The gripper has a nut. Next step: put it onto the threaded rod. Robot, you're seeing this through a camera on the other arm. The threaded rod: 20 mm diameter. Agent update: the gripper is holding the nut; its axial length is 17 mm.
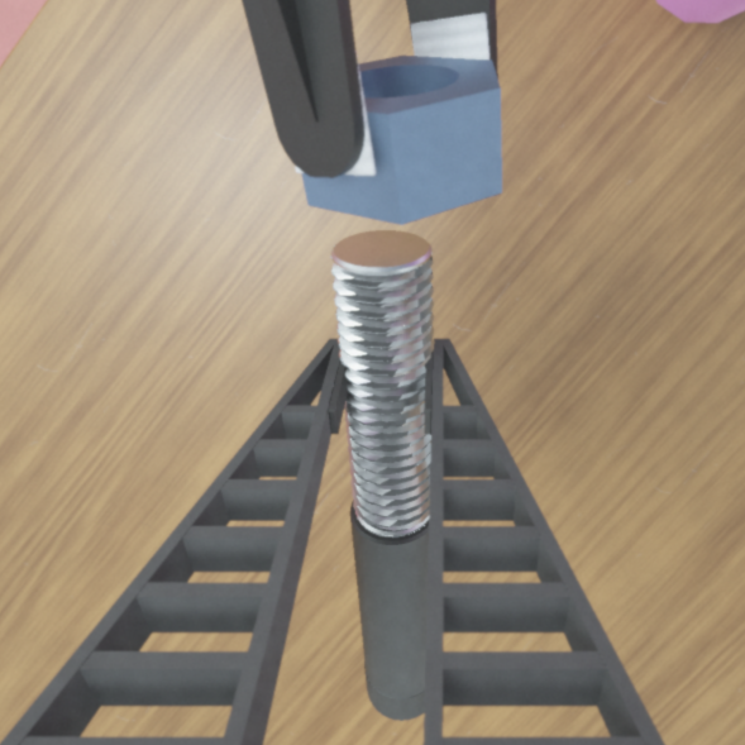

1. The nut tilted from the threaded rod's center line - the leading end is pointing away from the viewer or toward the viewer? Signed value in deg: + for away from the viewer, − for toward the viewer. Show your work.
If it were straight, the nut would be seen about 73° from end-on
It's seen about 68° from end-on
Its tail end leans 73 - 68 = 5° toward the viewer, so its leading end points away from the viewer
So: +5
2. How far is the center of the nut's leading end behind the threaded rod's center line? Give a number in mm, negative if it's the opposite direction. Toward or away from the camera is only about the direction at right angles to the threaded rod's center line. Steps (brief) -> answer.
Leading end at (407, 178), threaded rod at (381, 247)
Gap along the axis ≈ 14.0 mm
Pushed straight on, it lands at (409, 251)
Its miss has a component of 4.7 px toward the viewer
Scale that way ≈ 2.09 px/mm
Offset = 4.7 / 2.09 = 2.2 mm
So: -2.2
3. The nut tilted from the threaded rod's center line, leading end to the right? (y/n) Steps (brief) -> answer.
Leading end at (407, 178)
10 mm back along its center line: (401, 122)
If it were straight, that would be at (405, 121)
The difference has a component of 4.6 px to the left
At about 5.94 px/mm, that's 4.6 / 5.94 = 0.8 mm
Its tail end leans asin(0.8 / 10) = 5° that way, so its leading end points to the right
So: yes
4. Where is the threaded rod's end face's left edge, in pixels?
(333, 249)
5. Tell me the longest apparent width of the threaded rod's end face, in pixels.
95
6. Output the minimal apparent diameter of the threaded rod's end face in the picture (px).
37
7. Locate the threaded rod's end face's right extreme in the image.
(429, 245)
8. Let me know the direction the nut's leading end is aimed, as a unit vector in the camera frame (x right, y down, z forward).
[0.07, 0.83, 0.55]
